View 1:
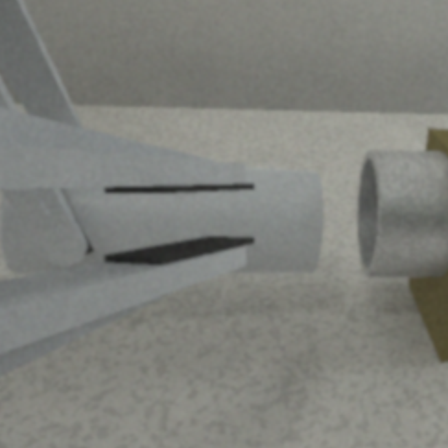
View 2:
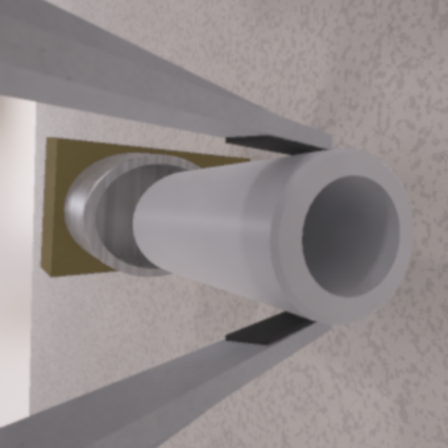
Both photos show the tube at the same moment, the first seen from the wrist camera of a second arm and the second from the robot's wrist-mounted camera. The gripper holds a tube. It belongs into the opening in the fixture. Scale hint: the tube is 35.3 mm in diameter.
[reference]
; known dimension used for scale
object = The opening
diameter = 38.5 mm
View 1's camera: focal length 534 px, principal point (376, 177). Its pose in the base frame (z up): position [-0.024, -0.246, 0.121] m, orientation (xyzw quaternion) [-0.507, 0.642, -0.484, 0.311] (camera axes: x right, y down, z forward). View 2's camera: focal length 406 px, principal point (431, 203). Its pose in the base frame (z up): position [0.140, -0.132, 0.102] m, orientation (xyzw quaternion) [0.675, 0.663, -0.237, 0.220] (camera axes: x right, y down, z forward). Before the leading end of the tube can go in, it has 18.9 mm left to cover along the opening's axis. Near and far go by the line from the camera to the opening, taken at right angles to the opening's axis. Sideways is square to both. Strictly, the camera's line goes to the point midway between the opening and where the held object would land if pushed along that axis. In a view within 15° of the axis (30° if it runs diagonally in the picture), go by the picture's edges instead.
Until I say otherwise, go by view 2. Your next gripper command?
Swing the tube's tail end 4° down in the image and 5° away from the camera, pivoting on its tip. Shift the tube 1.4 mm down in the image and 3.4 mm toward the camera. Then guide it straight in.
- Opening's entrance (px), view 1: (367, 212)
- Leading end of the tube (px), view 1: (312, 221)
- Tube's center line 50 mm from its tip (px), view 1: (157, 217)
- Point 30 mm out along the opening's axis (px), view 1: (280, 211)
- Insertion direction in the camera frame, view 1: [0.98, 0.03, 0.19]
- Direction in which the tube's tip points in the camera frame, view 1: [0.95, 0.05, 0.30]
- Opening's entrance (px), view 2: (162, 216)
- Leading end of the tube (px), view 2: (195, 222)
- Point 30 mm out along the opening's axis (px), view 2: (197, 227)
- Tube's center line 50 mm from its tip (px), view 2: (264, 228)
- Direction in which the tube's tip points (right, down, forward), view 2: [-0.75, 0.00, 0.66]
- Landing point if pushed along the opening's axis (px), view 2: (173, 216)
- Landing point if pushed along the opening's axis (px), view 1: (366, 222)
